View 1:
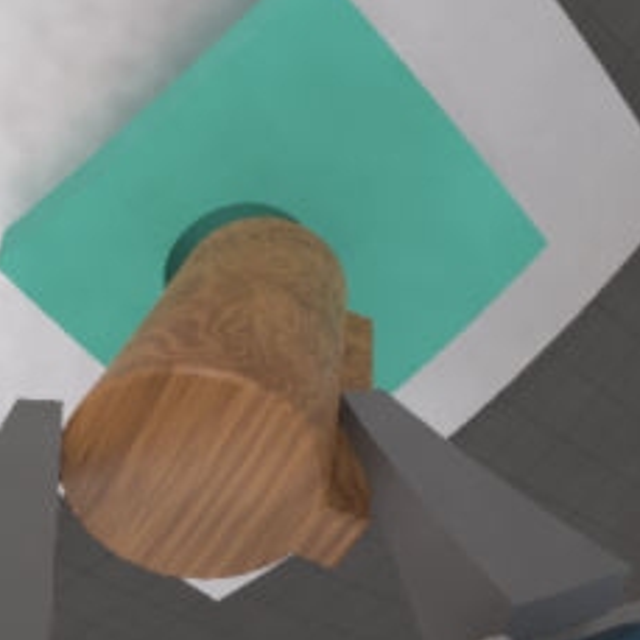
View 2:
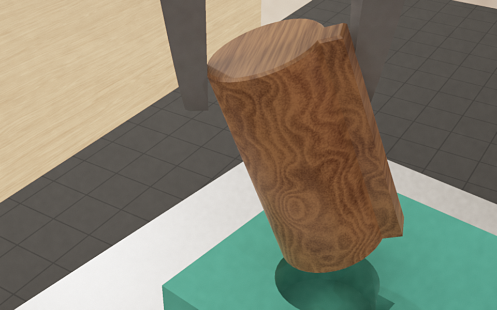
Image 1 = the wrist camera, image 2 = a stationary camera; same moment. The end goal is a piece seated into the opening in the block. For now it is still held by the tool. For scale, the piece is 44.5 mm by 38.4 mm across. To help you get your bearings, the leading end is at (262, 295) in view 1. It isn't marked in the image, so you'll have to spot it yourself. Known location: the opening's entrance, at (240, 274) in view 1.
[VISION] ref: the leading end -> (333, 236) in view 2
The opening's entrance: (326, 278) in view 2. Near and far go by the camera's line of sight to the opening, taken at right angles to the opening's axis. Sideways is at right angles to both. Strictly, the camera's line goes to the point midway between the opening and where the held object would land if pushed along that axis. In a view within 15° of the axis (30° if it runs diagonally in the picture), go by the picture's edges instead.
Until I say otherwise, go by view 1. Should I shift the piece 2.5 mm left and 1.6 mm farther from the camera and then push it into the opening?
No. Tilt the piece's tail end 16° right and 13° farther from the camera, pivoting on its leading end. Turn it 26° clockwise, as seen from its tail end. Then make that move, and slide it straight in.
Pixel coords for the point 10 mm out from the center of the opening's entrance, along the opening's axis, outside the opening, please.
(248, 291)
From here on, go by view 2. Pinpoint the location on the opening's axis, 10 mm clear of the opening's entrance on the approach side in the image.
(328, 257)
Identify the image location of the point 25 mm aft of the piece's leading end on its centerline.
(312, 181)
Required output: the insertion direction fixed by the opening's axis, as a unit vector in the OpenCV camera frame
[0.00, 0.84, 0.54]
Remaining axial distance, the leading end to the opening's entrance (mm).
17.8 mm
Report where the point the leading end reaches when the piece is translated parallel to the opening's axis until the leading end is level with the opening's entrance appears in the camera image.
(329, 273)
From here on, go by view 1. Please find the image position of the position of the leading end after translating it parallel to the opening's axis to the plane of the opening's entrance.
(247, 265)
